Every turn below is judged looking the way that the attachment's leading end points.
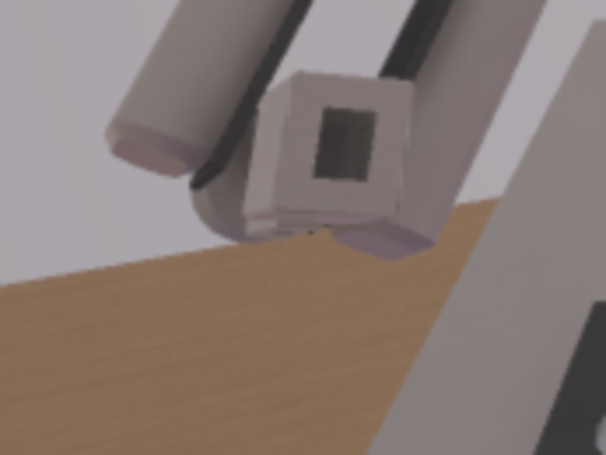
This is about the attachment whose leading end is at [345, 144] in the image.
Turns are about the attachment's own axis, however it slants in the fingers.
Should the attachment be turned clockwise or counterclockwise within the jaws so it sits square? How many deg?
18.0° counterclockwise

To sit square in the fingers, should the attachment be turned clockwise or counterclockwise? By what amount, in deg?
18.0° counterclockwise
